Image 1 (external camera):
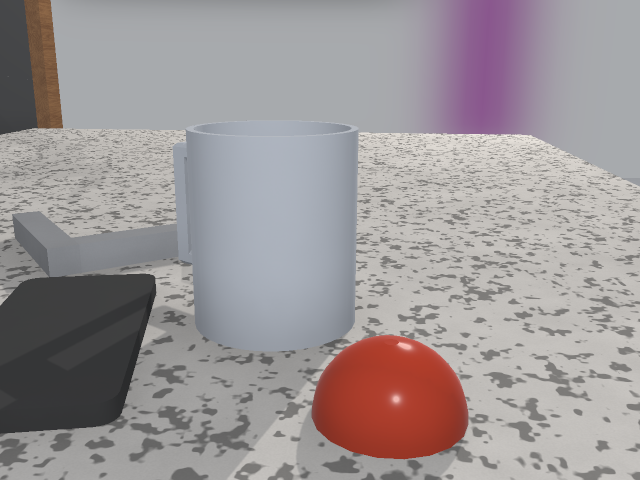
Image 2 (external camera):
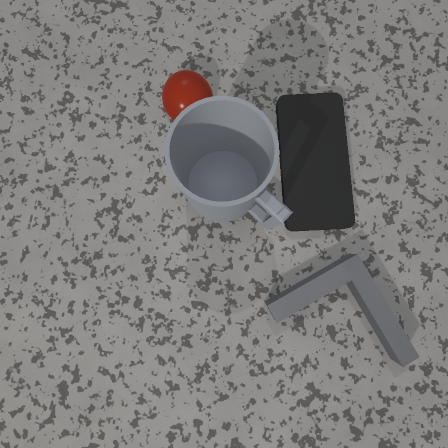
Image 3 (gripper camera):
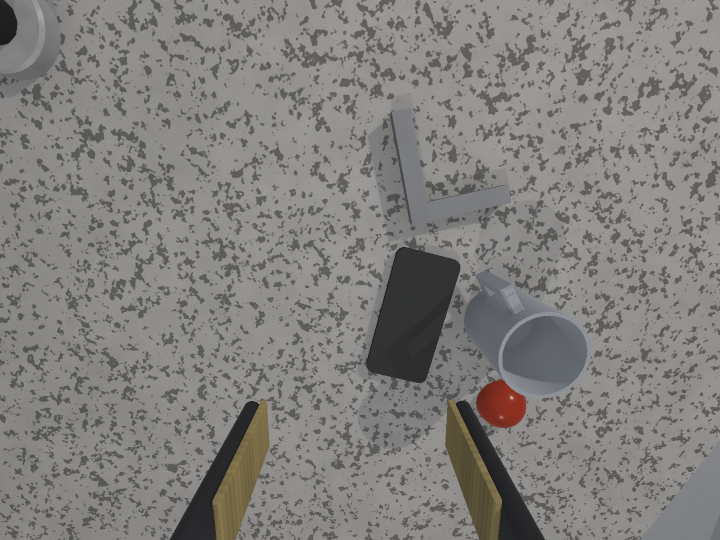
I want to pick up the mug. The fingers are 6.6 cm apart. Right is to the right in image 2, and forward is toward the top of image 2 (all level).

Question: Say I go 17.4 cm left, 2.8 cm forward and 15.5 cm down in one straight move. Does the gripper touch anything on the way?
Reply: No.
